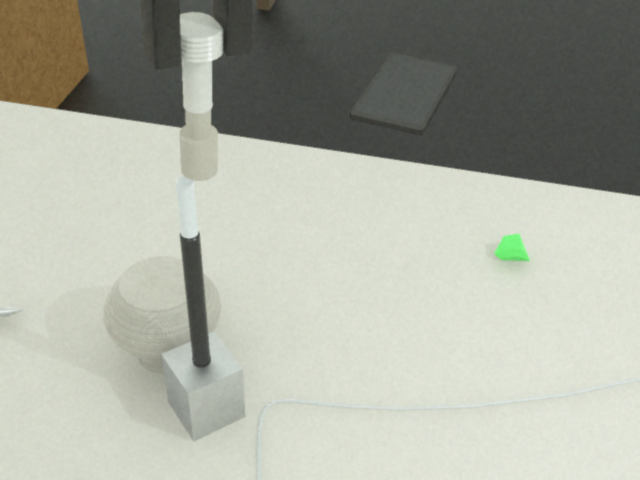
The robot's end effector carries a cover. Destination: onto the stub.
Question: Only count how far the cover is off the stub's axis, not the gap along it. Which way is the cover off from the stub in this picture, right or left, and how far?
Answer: Right, 7.2 mm
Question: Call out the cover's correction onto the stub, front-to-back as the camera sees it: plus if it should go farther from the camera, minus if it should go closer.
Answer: +6.9 mm
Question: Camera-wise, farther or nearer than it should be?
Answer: Nearer
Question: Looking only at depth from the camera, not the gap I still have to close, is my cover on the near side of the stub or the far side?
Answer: It's on the near side.
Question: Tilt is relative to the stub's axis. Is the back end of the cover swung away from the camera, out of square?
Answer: No
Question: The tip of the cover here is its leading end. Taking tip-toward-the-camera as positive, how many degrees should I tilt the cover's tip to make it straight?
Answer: 3 degrees
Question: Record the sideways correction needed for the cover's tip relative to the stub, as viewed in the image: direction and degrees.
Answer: Right, 3°
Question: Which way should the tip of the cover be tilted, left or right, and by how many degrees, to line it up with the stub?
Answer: Right, 3 degrees
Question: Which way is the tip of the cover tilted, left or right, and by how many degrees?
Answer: Left, 3 degrees
